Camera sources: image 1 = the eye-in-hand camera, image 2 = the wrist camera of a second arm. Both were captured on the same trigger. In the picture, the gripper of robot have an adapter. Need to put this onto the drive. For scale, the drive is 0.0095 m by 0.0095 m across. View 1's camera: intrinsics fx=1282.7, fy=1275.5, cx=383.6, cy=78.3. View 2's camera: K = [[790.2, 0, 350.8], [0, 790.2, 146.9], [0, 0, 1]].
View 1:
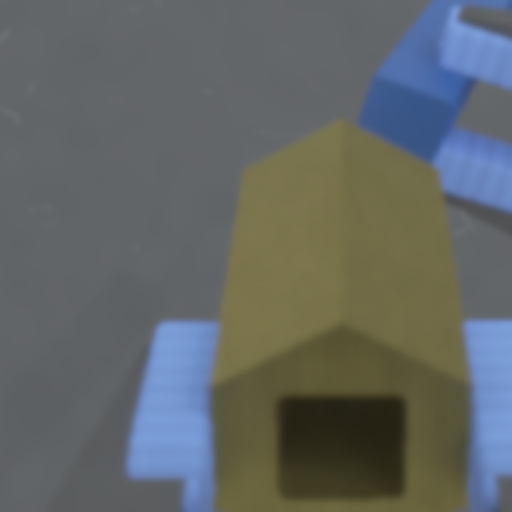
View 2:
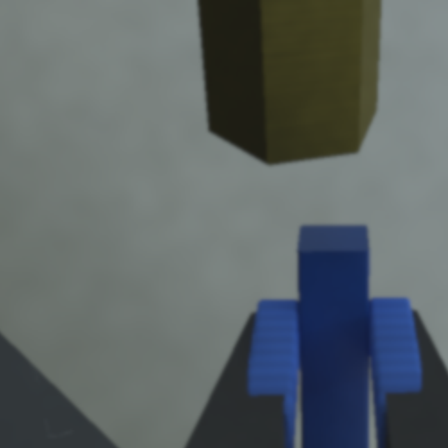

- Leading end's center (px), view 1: (341, 217)
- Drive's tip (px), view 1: (400, 125)
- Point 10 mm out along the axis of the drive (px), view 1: (379, 159)
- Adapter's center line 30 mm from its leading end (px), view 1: (341, 397)
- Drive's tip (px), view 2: (333, 237)
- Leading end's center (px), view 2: (295, 122)
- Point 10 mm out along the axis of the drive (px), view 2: (332, 166)
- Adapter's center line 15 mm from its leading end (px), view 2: (293, 14)
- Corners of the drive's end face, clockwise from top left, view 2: (300, 224), (367, 224), (369, 250), (296, 251)
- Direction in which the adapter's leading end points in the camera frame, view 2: [-0.02, 0.86, 0.52]
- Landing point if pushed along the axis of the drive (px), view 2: (297, 234)
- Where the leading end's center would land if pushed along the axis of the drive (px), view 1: (378, 159)

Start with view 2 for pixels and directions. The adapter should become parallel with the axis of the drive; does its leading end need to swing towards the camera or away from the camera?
Towards

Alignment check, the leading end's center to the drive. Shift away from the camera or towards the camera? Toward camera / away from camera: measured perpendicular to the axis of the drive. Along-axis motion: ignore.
Towards

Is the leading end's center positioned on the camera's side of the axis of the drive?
No

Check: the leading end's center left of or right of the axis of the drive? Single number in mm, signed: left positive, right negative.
4.9

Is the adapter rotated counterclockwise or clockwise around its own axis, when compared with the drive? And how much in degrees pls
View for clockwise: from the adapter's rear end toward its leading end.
Counterclockwise, 16.0°

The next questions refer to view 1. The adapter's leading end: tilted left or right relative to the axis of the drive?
Left
